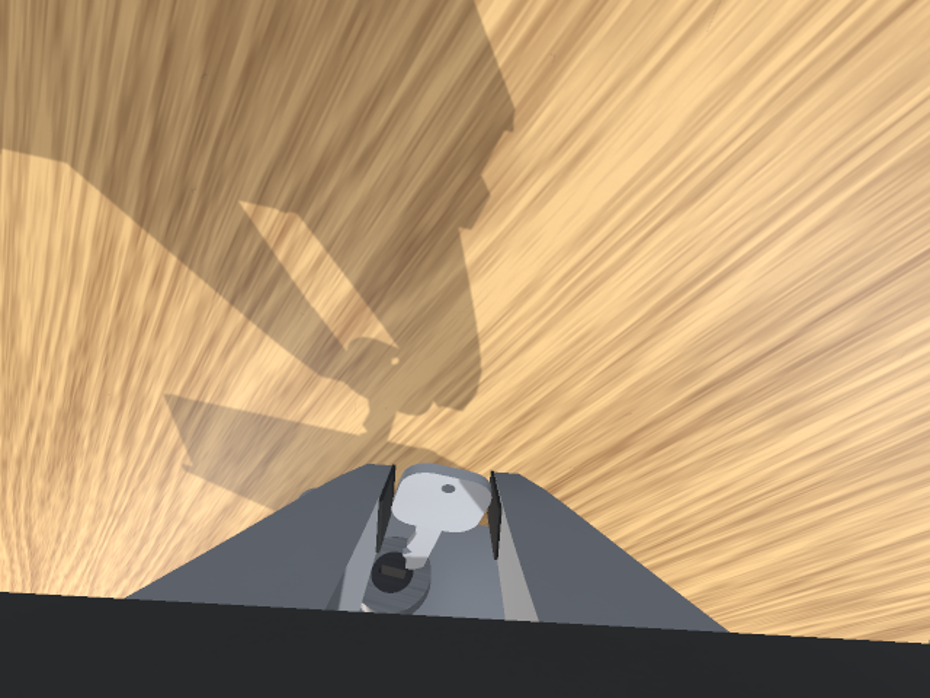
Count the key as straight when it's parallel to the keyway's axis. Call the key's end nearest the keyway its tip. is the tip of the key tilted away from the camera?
yes
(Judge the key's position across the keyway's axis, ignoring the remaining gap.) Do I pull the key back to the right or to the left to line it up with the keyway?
left
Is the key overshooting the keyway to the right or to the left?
right
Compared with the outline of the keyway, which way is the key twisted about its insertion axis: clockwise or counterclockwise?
It's twisted counterclockwise.
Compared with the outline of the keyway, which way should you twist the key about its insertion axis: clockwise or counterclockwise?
Twist it clockwise.
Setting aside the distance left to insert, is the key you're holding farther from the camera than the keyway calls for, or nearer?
Farther
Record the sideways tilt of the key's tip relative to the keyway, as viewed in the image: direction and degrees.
Left, 13°
